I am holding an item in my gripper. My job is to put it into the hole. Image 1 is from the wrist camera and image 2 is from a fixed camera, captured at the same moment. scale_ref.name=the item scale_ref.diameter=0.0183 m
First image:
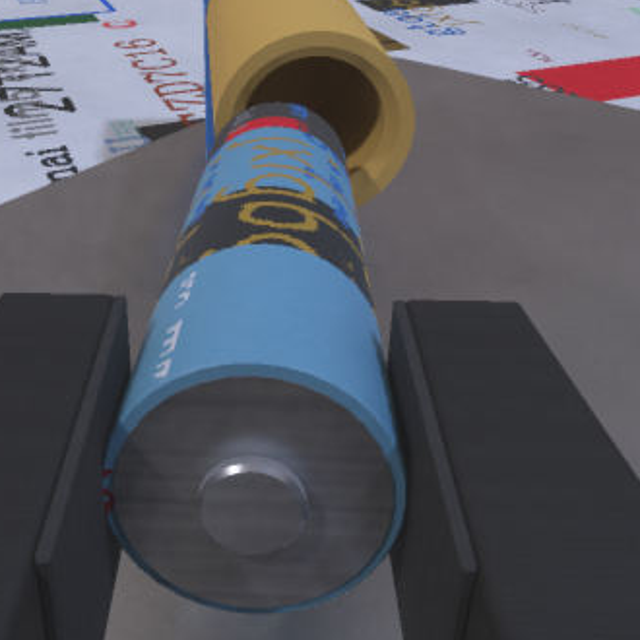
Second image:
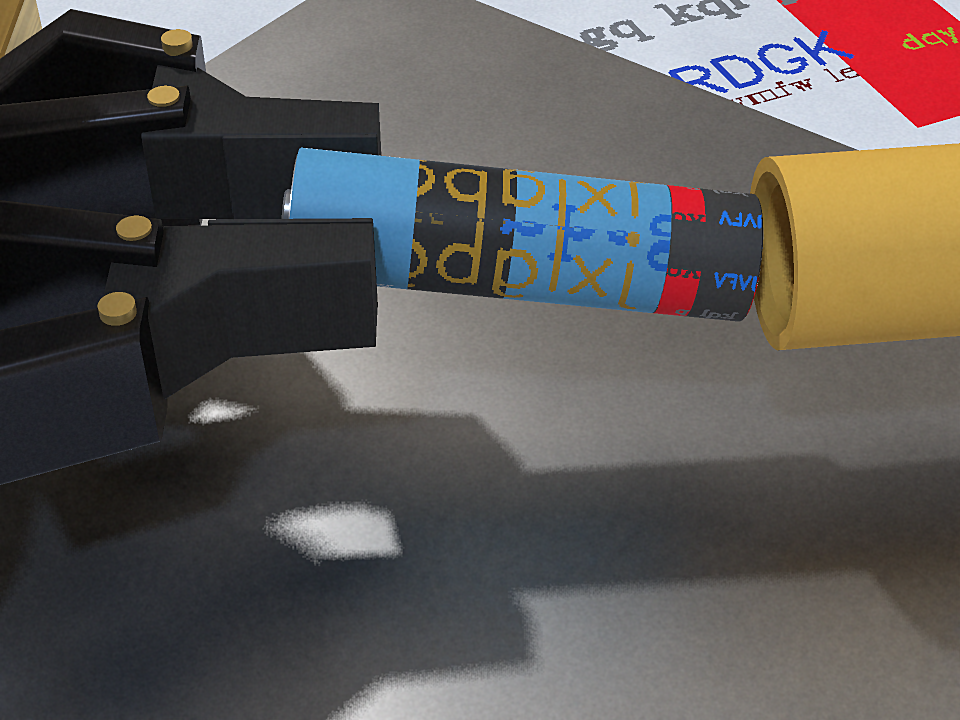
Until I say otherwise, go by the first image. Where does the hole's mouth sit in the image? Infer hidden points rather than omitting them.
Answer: [315, 129]

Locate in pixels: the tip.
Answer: [277, 168]

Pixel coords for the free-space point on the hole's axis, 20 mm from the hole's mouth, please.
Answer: [339, 196]

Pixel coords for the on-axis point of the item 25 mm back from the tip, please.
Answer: [271, 240]

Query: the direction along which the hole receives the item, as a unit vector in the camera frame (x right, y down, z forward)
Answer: [-0.07, -0.44, 0.89]

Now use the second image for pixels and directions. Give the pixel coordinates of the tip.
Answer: [748, 258]

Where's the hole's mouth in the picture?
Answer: [771, 254]

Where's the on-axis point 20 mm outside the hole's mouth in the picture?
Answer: [628, 264]

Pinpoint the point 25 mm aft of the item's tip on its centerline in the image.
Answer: [575, 240]

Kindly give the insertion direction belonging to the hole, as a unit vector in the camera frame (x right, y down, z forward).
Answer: [0.99, -0.08, 0.06]

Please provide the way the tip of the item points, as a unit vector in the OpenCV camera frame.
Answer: [0.99, 0.09, 0.06]

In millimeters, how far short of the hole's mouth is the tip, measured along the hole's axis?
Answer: 1.6 mm

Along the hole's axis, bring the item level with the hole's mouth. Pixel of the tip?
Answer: [759, 257]

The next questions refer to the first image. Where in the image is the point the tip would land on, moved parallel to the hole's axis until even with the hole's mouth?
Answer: [276, 164]

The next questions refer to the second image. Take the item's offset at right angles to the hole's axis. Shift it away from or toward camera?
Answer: Toward

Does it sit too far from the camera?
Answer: Yes.

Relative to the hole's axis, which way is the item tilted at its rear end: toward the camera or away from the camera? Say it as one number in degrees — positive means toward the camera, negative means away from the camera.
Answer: -1

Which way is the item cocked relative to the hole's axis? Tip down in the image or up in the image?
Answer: Down

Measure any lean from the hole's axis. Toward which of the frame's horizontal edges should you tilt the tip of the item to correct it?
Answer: Toward the top edge

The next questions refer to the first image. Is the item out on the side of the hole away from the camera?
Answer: Yes

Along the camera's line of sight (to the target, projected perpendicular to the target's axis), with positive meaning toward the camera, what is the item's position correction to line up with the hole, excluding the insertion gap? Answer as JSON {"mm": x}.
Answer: {"mm": 3.2}
